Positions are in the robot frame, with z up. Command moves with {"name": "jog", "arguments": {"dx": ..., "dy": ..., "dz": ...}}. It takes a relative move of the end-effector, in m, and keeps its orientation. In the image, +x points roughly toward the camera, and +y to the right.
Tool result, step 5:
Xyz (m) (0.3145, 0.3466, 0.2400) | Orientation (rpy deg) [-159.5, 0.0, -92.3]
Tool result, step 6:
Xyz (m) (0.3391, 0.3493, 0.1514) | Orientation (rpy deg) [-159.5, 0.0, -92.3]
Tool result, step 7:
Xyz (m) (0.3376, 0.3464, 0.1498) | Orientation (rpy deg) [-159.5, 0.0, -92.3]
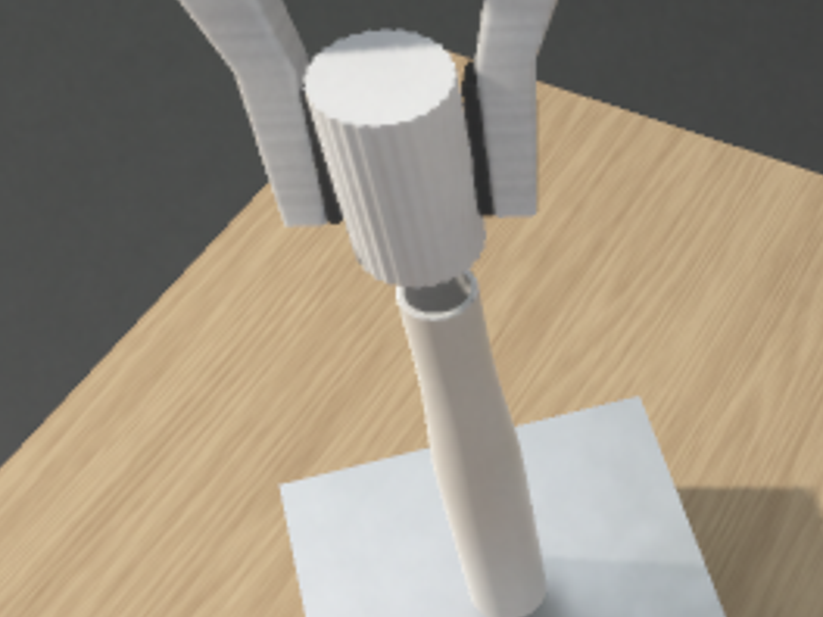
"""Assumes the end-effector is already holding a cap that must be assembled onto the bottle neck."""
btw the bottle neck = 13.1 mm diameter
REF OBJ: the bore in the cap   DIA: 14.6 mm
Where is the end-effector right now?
(0.3376, 0.3464, 0.1498)
